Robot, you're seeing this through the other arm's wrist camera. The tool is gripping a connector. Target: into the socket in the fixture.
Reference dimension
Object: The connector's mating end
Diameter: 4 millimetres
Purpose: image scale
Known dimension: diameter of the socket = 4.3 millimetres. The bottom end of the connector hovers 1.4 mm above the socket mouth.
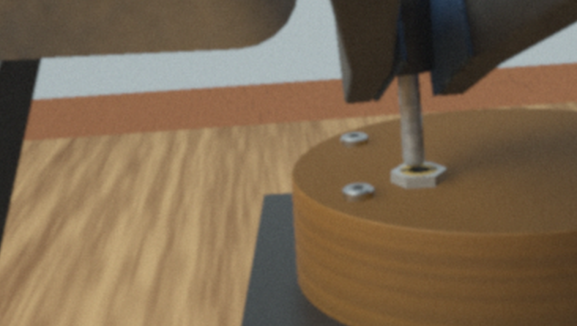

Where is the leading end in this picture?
(414, 164)

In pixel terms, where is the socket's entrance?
(418, 169)

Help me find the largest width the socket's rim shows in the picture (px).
23

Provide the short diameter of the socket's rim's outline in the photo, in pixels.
7

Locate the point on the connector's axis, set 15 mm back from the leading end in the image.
(408, 85)

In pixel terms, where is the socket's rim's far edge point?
(418, 166)

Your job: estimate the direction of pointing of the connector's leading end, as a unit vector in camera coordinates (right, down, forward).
[0.08, 0.98, 0.19]

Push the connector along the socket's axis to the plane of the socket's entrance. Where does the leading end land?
(414, 171)

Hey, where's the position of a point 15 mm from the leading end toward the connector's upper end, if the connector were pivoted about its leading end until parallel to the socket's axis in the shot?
(411, 84)

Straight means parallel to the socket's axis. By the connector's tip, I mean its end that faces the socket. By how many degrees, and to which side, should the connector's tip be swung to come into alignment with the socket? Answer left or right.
2 degrees, left

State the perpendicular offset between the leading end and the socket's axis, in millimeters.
1.2
